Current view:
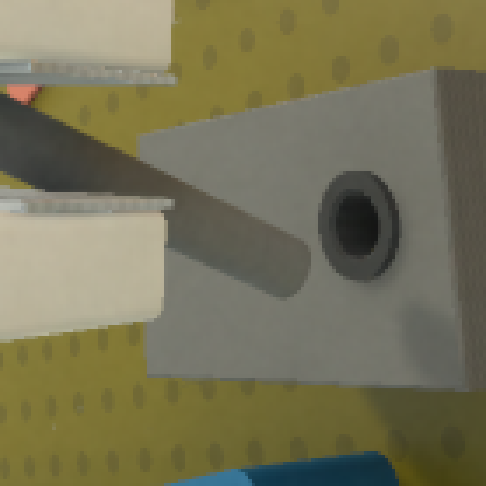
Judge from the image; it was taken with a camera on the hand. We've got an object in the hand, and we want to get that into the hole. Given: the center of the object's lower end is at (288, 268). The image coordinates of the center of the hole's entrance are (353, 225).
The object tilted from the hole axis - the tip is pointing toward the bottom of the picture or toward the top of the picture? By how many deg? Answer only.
Down, 20 degrees
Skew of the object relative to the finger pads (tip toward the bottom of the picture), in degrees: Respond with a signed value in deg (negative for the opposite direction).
+21
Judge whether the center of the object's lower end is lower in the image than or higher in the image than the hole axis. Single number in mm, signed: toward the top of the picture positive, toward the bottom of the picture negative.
-4.6
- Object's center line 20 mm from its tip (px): (152, 203)
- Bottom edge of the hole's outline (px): (355, 258)
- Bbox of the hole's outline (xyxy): [332, 192, 375, 258]
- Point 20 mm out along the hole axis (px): (212, 226)
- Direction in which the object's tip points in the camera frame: [0.76, 0.45, 0.47]
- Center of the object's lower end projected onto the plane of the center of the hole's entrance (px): (351, 266)
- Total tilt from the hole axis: 21 degrees
